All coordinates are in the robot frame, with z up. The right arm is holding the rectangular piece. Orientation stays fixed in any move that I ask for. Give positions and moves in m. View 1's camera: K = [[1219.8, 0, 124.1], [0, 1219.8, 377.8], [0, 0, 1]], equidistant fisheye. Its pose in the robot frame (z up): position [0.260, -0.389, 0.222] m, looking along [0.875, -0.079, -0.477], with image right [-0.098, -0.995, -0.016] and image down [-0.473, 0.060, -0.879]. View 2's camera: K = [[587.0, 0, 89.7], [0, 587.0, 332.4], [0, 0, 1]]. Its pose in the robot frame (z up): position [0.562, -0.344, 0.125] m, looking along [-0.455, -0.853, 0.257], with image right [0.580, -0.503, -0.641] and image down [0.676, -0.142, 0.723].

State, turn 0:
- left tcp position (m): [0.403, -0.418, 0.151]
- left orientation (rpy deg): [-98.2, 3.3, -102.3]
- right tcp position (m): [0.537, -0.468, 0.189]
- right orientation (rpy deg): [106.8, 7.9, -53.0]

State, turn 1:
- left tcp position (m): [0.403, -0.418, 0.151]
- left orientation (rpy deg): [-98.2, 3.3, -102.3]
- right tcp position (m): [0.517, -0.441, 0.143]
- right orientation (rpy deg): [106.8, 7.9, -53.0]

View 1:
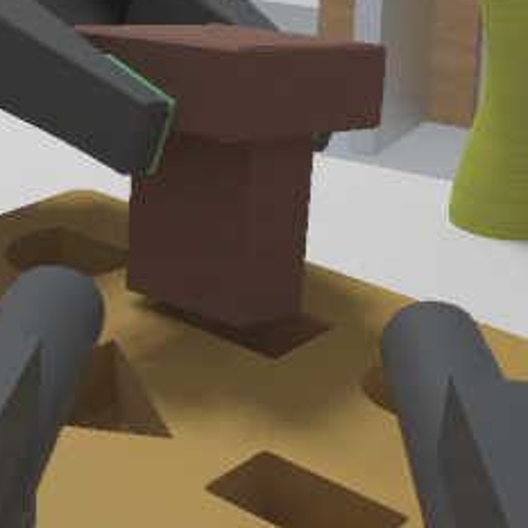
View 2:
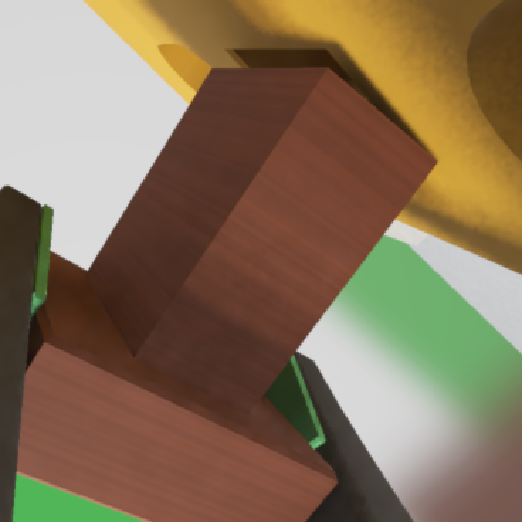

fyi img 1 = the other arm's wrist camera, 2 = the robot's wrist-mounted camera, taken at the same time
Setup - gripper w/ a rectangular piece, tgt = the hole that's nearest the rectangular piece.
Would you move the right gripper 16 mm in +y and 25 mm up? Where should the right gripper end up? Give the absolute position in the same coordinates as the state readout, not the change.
[0.517, -0.425, 0.168]
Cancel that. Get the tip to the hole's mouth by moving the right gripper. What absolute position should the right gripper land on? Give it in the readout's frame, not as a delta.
[0.513, -0.447, 0.140]
